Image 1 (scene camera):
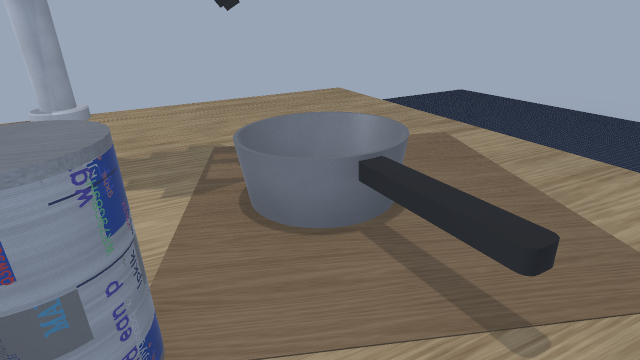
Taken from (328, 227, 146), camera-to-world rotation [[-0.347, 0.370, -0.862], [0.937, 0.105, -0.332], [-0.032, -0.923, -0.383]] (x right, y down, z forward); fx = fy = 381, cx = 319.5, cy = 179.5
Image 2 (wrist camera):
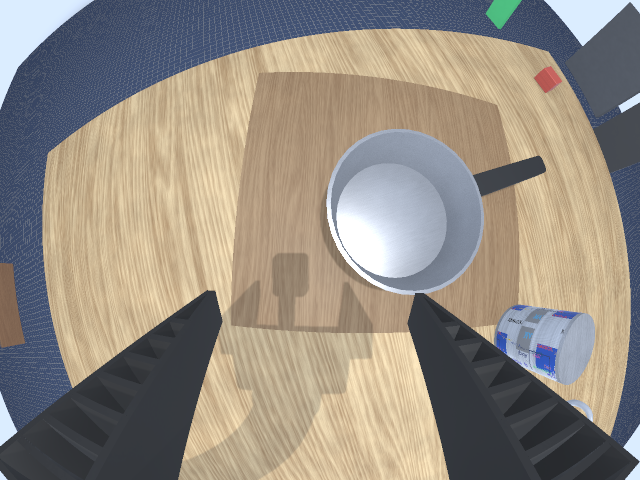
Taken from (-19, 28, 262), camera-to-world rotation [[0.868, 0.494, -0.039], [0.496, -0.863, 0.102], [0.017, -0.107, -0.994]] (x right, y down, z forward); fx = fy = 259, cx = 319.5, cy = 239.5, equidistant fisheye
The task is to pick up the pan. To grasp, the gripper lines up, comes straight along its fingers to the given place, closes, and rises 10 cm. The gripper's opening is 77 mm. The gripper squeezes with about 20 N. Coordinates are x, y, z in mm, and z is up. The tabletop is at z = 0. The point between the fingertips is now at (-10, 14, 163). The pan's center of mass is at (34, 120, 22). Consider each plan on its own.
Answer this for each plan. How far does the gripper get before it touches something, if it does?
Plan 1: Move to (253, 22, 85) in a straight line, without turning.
About 214 mm
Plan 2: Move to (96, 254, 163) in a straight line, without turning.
All the way
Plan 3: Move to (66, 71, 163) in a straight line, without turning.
All the way
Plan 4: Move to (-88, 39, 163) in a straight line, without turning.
All the way
